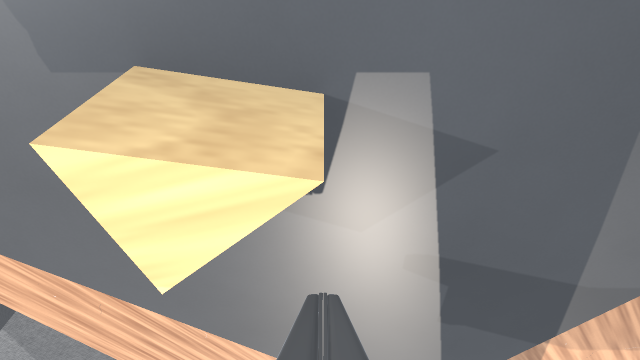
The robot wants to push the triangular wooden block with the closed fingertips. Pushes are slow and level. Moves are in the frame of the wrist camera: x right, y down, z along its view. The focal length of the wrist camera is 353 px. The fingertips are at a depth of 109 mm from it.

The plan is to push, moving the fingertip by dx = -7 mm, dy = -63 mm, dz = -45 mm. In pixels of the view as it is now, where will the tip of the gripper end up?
(285, 38)

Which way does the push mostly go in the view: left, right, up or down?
up

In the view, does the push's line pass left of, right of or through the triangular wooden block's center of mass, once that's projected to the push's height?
Right of it

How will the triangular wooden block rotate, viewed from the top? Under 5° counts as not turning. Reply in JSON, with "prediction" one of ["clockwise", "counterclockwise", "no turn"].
{"prediction": "counterclockwise"}

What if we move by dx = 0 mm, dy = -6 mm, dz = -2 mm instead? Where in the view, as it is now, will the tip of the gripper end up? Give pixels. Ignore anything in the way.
(323, 285)

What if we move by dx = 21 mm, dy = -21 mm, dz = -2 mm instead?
(391, 233)
